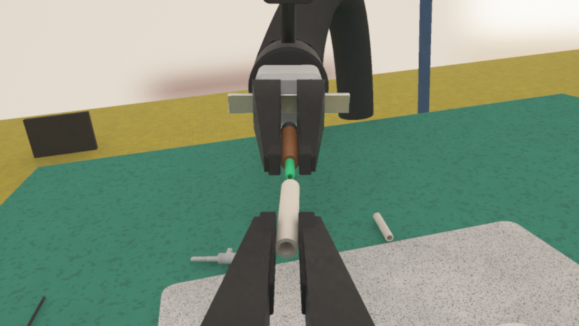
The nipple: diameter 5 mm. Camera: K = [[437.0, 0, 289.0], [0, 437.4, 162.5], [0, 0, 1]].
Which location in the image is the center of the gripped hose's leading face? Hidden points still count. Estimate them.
(290, 187)
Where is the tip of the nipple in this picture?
(290, 177)
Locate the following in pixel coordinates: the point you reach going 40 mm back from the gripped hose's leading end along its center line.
(287, 235)
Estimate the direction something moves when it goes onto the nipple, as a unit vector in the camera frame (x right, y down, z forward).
[-0.01, -0.38, 0.92]
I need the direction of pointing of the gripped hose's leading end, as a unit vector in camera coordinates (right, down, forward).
[0.03, -0.40, 0.92]
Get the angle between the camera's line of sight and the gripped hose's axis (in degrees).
27°
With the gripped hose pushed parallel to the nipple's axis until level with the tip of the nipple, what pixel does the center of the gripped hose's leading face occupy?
(290, 175)
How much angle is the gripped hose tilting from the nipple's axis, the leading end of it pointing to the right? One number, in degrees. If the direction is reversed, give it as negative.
2
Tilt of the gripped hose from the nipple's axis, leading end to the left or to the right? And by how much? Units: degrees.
Right, 2°
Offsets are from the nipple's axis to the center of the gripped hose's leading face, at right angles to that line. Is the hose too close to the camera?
Yes.
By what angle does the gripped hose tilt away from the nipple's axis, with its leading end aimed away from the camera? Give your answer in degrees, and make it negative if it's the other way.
-1
